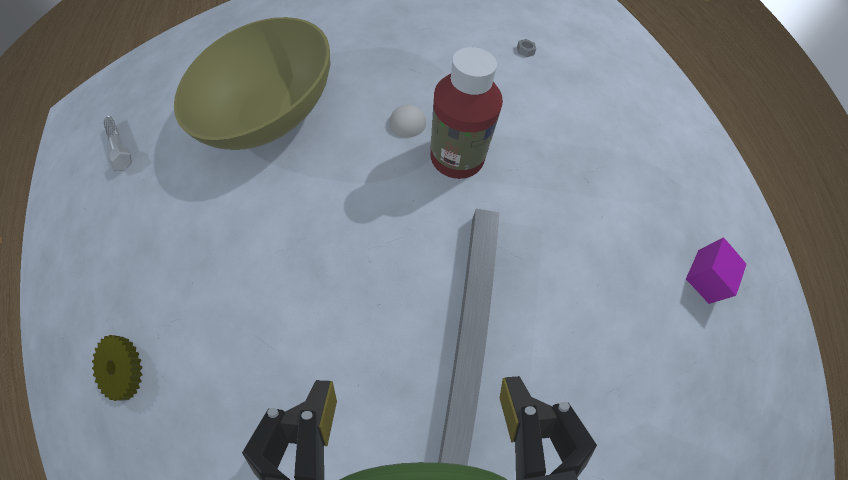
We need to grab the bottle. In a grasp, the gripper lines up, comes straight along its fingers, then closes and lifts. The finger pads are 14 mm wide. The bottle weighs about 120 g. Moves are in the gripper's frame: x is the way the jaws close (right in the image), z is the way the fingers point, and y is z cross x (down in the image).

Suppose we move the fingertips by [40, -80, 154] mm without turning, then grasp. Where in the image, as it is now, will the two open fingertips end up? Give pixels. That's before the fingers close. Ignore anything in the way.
[416, 160] and [514, 161]

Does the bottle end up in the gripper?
No.

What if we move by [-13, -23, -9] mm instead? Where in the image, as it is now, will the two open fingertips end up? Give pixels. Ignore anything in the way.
[293, 365] and [480, 365]

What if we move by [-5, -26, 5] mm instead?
[317, 341] and [493, 338]
